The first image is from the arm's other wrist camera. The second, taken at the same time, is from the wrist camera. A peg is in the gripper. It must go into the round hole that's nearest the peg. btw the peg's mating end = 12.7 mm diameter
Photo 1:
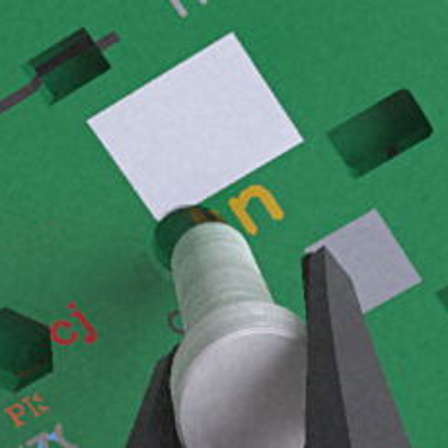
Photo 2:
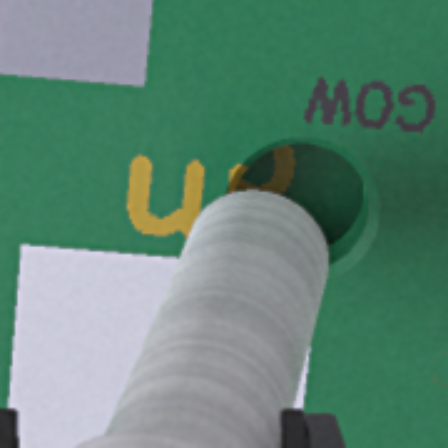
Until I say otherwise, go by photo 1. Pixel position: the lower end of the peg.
(211, 261)

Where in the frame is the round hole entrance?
(190, 244)

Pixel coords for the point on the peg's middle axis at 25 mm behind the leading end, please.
(230, 319)

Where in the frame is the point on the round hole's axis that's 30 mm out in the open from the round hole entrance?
(178, 343)

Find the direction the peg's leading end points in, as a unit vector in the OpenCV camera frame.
[-0.14, -0.05, 0.99]

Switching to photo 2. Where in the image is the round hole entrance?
(301, 212)

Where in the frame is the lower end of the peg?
(258, 256)

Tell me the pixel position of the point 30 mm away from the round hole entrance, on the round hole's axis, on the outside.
(332, 360)

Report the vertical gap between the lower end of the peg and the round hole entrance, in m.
0.0109

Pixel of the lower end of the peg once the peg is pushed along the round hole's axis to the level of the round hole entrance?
(251, 208)

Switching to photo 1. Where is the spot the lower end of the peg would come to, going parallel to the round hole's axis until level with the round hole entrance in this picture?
(213, 230)

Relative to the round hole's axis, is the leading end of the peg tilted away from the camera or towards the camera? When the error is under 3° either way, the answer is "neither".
Away

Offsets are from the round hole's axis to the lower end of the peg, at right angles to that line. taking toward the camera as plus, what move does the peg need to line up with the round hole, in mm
-3.0 mm

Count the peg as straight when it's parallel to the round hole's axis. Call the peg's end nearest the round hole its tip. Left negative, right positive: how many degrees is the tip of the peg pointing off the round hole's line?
-6.8°

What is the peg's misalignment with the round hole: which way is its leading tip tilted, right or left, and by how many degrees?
Left, 6.8 degrees
